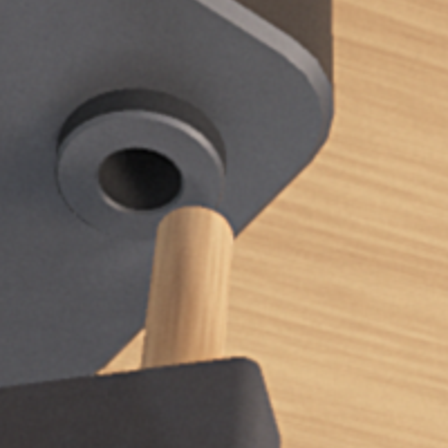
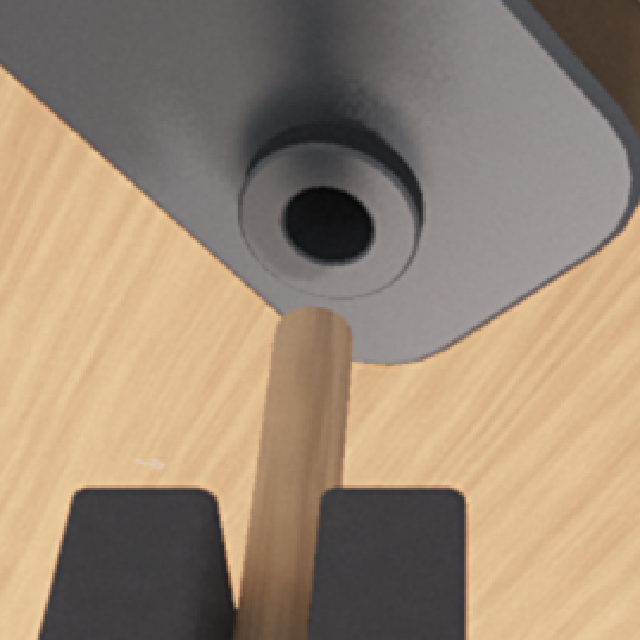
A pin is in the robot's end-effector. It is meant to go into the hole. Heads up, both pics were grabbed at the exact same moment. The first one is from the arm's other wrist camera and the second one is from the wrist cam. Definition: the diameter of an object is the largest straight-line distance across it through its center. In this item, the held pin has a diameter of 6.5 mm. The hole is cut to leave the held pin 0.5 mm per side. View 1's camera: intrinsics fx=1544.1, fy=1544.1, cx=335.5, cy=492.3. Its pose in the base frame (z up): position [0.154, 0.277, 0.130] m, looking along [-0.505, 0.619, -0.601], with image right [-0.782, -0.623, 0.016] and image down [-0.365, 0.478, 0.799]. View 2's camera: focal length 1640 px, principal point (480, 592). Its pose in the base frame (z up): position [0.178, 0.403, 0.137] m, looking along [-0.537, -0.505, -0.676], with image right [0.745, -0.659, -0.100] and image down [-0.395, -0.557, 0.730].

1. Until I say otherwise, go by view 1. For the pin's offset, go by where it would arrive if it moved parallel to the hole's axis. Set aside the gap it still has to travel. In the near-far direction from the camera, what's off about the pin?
It's too near the camera.
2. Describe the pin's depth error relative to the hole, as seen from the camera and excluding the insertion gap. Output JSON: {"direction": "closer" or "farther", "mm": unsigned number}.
{"direction": "closer", "mm": 1.5}
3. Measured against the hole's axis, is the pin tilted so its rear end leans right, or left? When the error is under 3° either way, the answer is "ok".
ok
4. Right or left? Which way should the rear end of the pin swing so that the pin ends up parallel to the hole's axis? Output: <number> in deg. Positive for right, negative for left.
1.7
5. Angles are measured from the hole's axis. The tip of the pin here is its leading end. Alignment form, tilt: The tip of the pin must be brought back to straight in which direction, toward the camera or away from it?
The tip must be brought back 5.5° toward the camera.
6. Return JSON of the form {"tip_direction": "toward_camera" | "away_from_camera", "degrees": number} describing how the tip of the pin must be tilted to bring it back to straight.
{"tip_direction": "toward_camera", "degrees": 5.5}
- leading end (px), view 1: (194, 237)
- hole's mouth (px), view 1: (139, 181)
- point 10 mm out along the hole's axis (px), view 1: (132, 261)
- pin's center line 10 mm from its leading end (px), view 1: (187, 313)
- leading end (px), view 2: (314, 338)
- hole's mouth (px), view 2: (327, 226)
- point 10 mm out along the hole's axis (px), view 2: (307, 300)
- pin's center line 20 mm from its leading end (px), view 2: (295, 510)
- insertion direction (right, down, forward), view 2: [0.10, -0.73, 0.68]
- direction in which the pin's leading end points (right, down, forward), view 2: [0.00, -0.74, 0.68]
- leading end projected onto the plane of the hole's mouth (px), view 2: (330, 279)
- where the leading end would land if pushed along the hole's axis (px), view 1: (198, 174)
